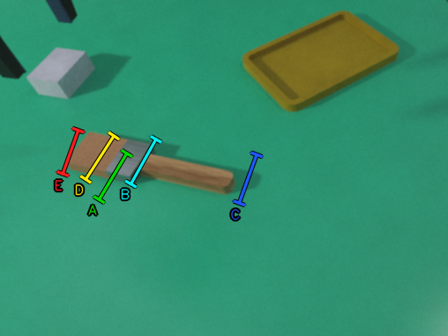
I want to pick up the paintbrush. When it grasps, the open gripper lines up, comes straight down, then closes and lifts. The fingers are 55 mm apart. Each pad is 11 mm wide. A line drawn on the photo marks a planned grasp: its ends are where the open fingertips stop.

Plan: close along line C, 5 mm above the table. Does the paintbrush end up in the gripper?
No.
